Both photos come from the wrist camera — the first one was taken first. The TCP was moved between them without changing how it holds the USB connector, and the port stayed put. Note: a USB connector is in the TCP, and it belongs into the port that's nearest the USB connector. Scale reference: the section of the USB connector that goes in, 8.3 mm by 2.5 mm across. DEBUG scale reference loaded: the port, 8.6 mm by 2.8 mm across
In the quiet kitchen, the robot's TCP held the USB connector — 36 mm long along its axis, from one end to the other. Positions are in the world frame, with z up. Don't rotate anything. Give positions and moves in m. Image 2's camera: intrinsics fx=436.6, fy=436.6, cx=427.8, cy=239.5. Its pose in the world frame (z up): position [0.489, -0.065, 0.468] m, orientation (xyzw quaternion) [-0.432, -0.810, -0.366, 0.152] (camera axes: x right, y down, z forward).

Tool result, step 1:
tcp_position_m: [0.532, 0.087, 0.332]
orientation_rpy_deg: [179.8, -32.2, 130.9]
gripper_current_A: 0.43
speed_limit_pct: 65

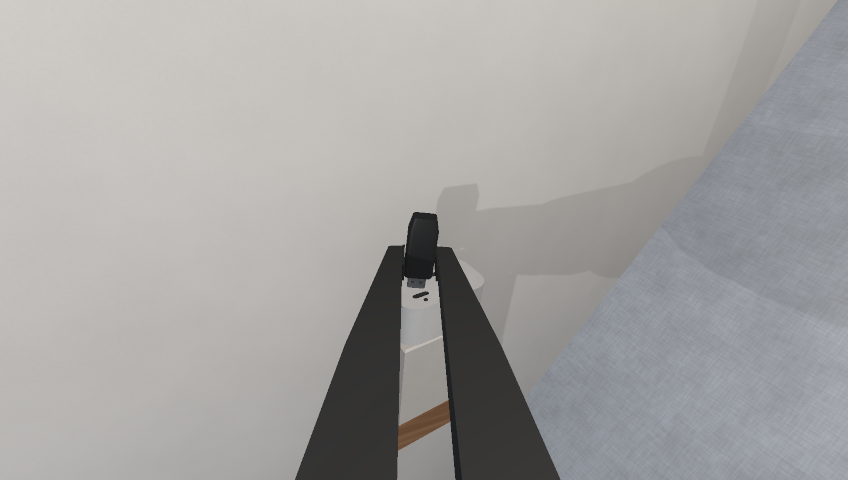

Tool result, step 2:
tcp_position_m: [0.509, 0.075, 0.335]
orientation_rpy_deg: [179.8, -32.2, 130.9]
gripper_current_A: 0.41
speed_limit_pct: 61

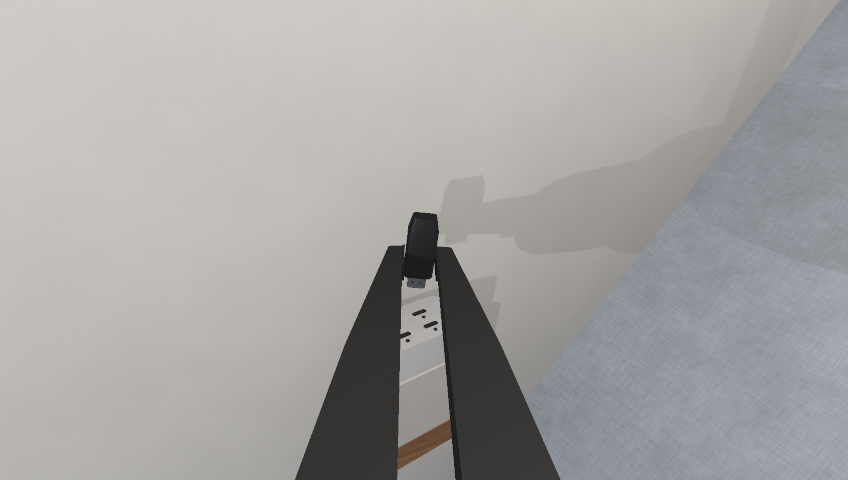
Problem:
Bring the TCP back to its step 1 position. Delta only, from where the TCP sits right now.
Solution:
[0.023, 0.012, -0.003]
